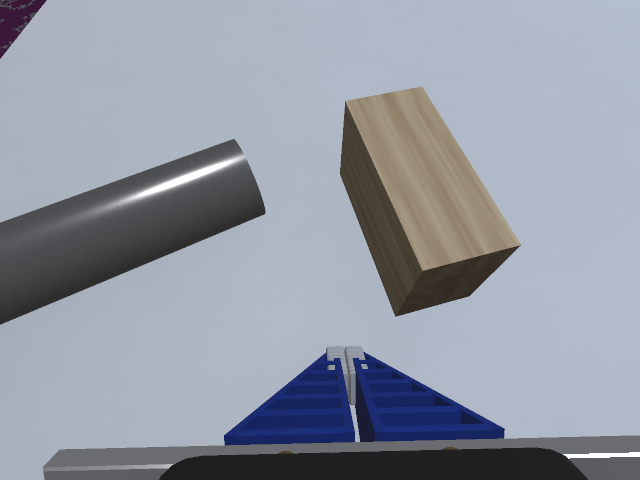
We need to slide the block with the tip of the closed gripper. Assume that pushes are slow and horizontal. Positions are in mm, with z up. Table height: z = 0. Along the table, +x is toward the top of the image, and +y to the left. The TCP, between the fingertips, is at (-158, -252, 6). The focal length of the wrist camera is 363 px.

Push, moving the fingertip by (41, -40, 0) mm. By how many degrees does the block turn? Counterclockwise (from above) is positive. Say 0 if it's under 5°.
33
